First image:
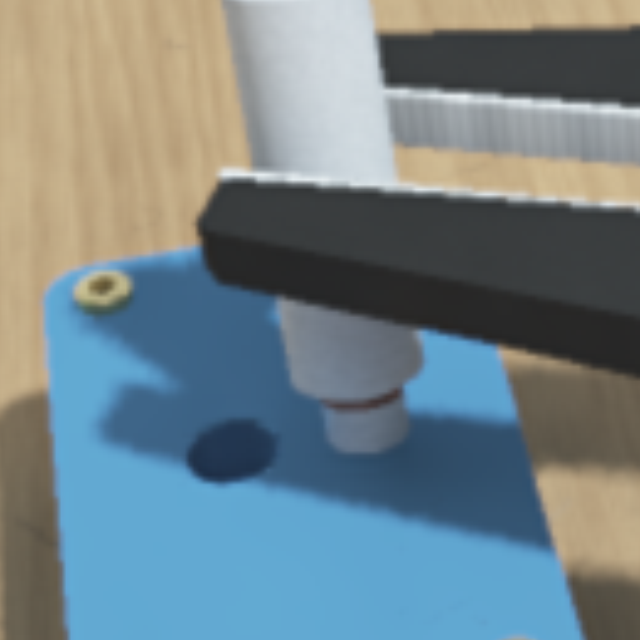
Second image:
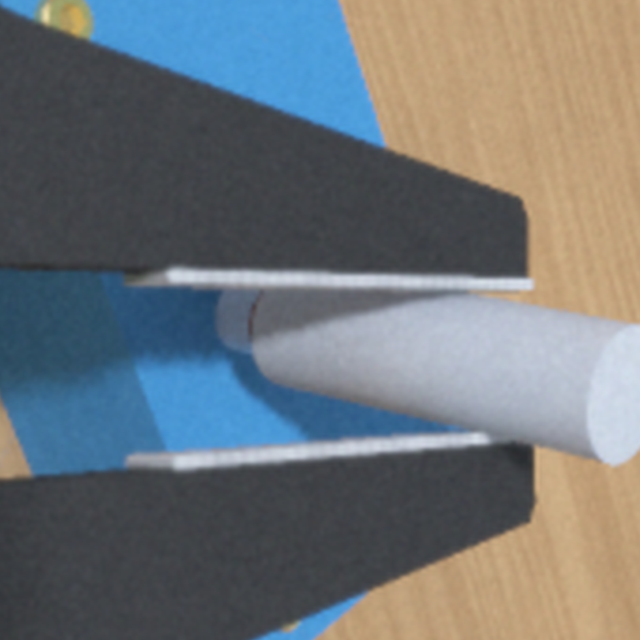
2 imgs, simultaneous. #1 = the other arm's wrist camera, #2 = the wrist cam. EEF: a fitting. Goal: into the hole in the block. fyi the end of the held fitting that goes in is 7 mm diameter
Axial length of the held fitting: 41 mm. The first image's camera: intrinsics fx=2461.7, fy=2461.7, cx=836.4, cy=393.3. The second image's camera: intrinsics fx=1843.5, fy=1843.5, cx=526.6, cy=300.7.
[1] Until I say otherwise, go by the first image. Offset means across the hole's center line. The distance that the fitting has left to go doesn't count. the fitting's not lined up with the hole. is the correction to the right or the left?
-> to the left
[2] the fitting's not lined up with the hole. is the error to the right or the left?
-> to the right
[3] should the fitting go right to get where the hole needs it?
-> no
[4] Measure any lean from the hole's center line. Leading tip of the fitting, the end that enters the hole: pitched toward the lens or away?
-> Toward the lens
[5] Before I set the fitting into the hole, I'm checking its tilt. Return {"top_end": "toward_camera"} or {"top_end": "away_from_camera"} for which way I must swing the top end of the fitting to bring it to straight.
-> {"top_end": "toward_camera"}
